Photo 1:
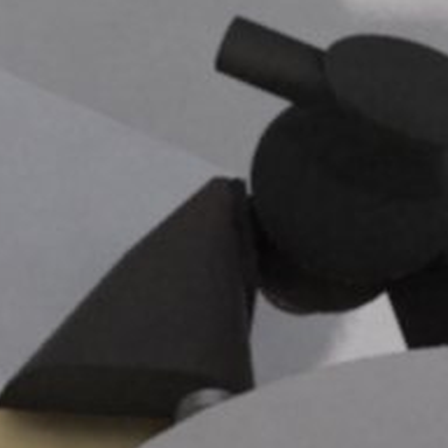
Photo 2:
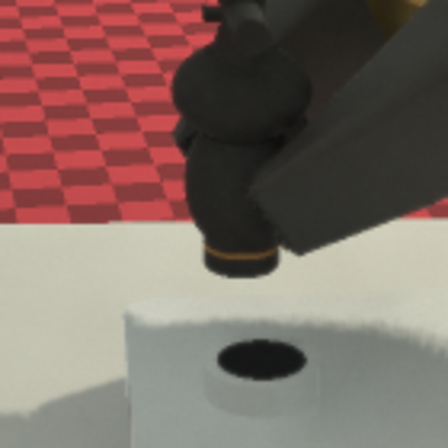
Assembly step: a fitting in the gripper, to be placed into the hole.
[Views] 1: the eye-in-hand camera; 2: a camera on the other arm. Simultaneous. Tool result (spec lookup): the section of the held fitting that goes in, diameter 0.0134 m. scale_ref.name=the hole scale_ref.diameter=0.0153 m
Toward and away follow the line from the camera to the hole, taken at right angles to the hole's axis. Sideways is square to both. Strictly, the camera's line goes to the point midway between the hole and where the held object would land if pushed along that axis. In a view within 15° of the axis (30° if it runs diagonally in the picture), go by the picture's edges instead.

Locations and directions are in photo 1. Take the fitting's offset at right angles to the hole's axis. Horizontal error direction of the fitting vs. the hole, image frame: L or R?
R
